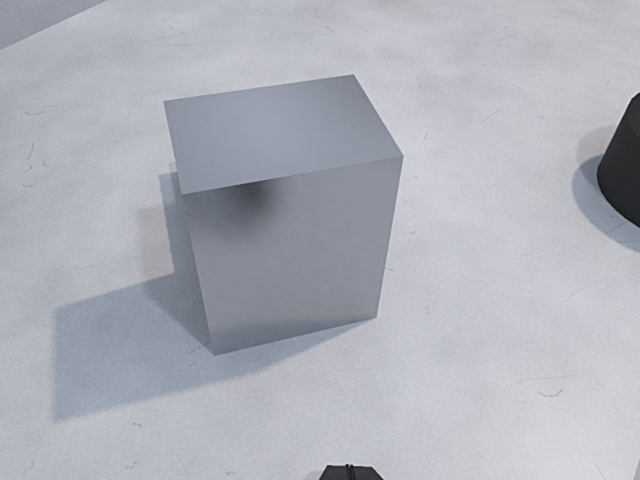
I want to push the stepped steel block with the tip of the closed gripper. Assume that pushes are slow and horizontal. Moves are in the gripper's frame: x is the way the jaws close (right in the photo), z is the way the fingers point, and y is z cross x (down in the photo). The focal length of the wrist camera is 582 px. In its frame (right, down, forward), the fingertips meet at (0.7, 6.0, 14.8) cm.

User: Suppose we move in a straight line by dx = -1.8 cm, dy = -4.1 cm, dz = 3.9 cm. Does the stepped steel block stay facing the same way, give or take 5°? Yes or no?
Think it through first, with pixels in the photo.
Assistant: The push goes from (348, 475) to (291, 294).
In the photo, it goes mostly up.
The center of mass is at (274, 213). Projected to the push's height, it's at (276, 255).
The push's line passes through the center of mass.
Pushing up, through the center of mass, slides it with almost no turn.
Answer: Yes
